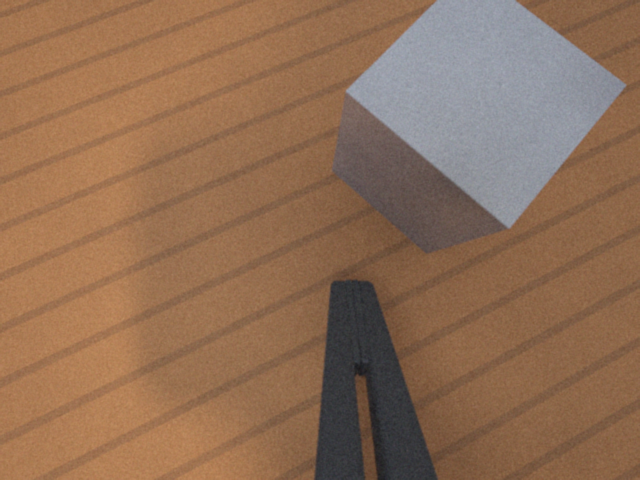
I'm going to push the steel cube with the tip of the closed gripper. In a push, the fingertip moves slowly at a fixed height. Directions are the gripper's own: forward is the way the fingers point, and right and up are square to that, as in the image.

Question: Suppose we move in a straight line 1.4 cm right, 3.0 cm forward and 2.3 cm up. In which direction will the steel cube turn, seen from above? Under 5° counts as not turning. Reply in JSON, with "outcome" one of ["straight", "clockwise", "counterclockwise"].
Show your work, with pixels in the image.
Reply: The push goes from (350, 287) to (386, 182).
In the image, it goes mostly up.
The center of mass is at (444, 138). Projected to the push's height, it's at (426, 158).
The push's line passes left of the center of mass.
Pushing up, left of the center of mass, turns it clockwise.
Answer: {"outcome": "clockwise"}

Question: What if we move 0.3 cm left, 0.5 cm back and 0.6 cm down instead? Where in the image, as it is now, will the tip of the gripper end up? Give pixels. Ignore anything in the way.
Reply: (340, 309)
